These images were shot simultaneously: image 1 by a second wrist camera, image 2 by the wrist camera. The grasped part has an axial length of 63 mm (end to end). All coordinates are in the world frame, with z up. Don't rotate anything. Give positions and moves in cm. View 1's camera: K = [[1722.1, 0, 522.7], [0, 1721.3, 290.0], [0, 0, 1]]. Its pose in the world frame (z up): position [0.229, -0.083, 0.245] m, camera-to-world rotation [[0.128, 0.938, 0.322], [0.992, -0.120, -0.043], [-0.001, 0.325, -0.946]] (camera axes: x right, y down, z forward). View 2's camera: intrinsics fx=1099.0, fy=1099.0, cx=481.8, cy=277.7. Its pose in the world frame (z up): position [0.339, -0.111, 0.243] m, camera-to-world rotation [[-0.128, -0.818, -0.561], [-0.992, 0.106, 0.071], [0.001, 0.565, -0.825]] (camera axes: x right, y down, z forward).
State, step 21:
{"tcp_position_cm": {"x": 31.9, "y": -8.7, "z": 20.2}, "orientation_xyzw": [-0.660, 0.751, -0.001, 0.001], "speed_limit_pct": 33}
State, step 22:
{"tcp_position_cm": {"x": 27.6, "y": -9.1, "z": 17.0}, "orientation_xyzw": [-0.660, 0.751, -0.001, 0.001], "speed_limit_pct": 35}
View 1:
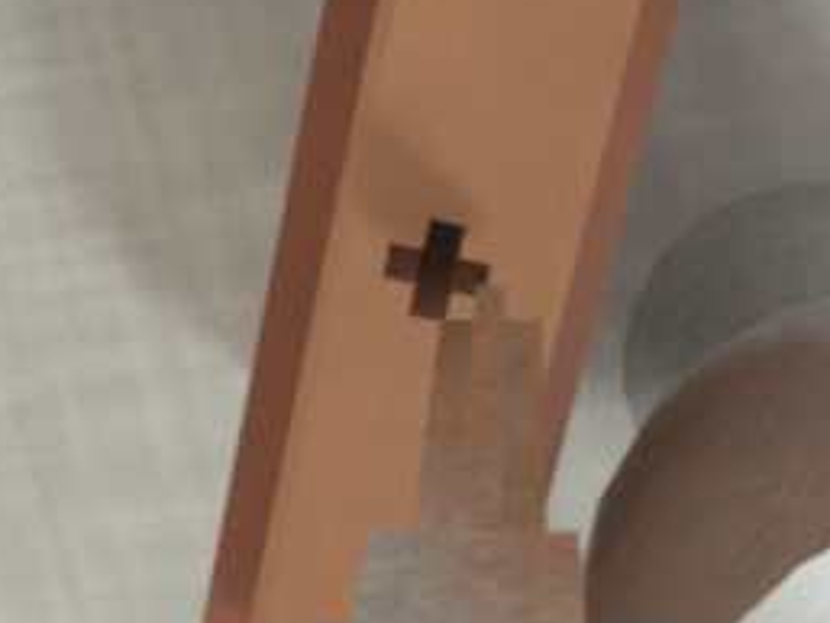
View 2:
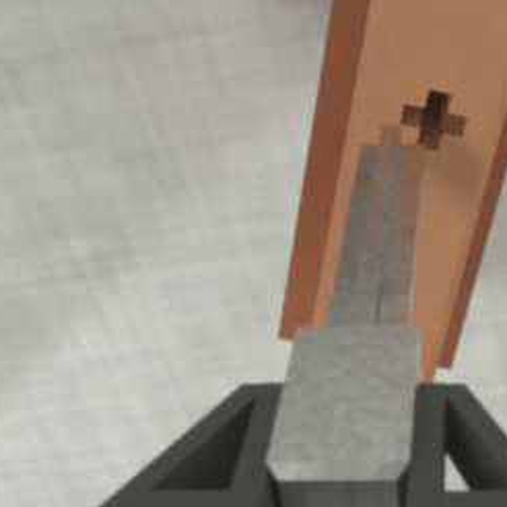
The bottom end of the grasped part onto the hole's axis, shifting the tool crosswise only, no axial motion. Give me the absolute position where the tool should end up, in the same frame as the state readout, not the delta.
{"x": 27.4, "y": -9.6, "z": 17.0}
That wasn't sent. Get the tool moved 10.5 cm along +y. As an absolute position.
{"x": 27.6, "y": 1.4, "z": 17.0}
